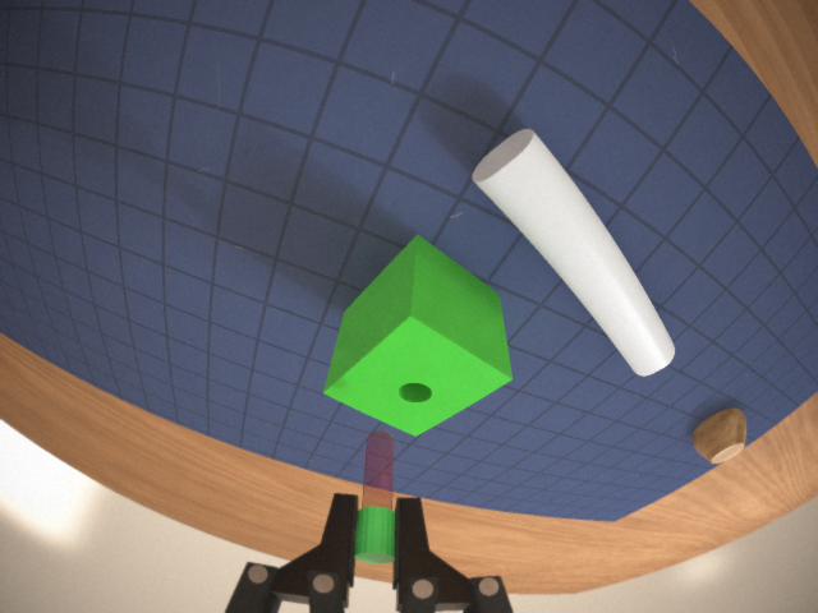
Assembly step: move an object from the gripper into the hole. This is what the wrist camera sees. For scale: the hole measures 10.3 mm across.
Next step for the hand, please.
Tilt the object's tail end 3° left and 5° away from the camera, pivoting on its tip. Shift the object 9.2 mm right and 8.9 mm towards the camera. Then guide it straight in.
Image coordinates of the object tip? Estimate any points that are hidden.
[381, 432]
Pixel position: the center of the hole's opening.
[415, 393]
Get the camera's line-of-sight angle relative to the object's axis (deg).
55°
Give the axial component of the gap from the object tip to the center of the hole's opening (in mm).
9.9 mm
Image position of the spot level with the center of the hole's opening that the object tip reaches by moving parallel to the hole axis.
[384, 406]
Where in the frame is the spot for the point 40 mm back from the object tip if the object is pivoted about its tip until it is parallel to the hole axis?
[365, 559]
